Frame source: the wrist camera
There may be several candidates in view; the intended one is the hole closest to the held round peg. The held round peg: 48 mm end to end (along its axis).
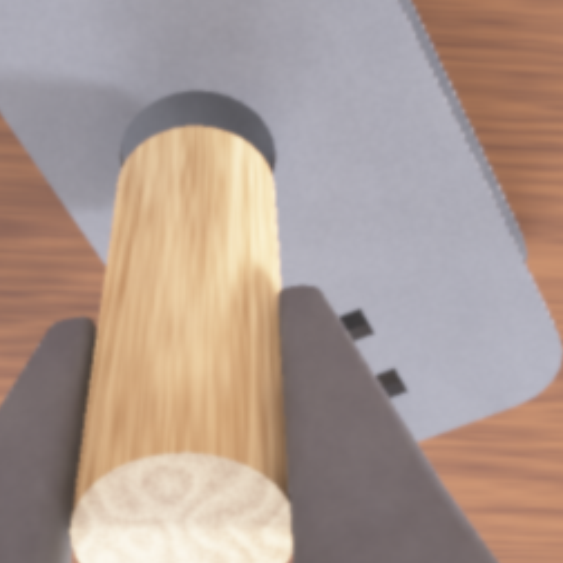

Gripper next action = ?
It's lined up and straight, so slide it straight in.
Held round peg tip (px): (195, 193)
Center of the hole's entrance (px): (197, 157)
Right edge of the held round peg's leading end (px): (273, 194)
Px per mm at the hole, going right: 8.2
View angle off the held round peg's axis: 35 degrees
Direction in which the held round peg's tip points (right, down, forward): [-0.03, -0.46, 0.89]
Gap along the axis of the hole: 7.8 mm
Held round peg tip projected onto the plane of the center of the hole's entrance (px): (197, 155)
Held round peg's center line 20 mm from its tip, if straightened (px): (192, 307)
